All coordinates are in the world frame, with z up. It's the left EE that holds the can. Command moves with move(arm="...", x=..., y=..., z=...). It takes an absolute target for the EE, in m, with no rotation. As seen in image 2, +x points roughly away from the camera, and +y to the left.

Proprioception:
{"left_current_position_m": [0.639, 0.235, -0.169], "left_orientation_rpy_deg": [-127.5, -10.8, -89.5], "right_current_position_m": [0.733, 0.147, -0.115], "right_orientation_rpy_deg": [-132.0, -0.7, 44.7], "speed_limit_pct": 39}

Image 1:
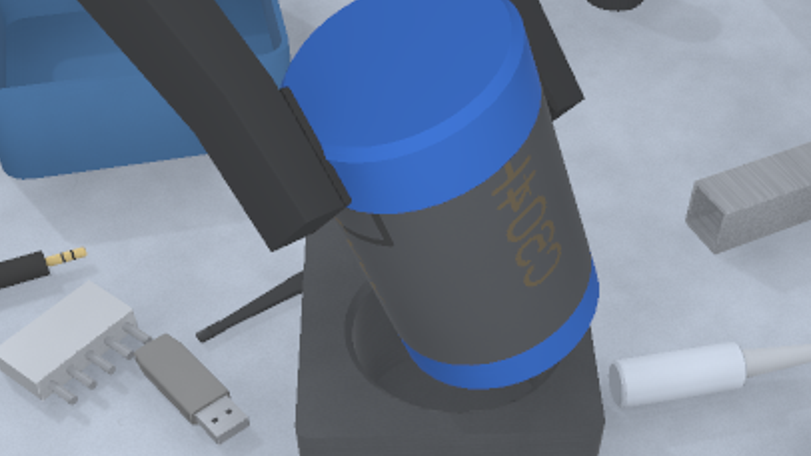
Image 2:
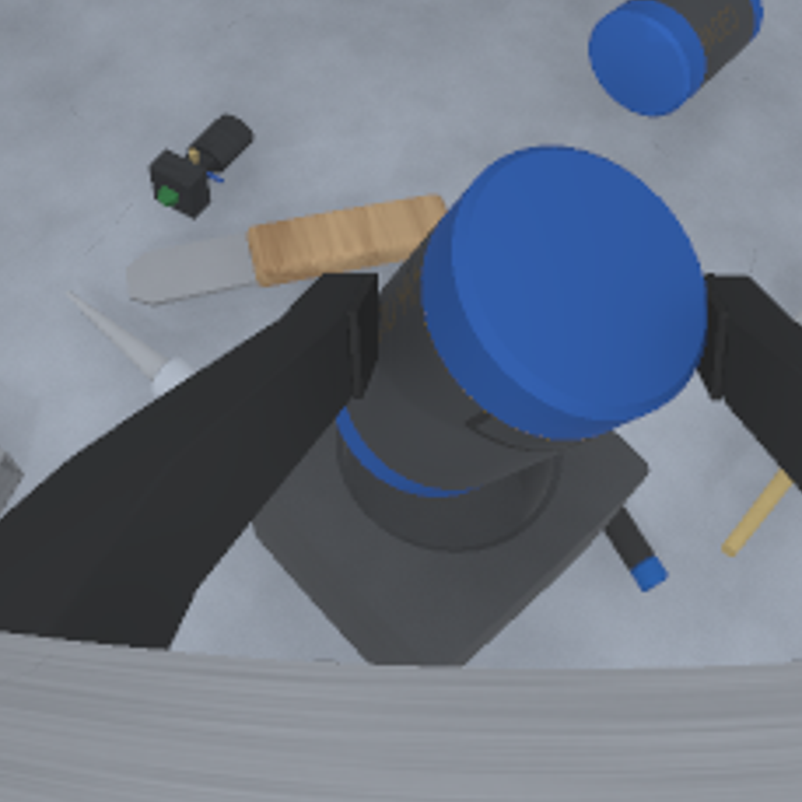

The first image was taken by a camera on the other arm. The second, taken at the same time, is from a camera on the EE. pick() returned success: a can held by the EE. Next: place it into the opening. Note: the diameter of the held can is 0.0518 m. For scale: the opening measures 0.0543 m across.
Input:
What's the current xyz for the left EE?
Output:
[0.639, 0.235, -0.169]

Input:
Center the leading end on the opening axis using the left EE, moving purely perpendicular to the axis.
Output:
move(arm="left", x=0.630, y=0.228, z=-0.169)

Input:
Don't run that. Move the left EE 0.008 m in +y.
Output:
move(arm="left", x=0.639, y=0.243, z=-0.169)
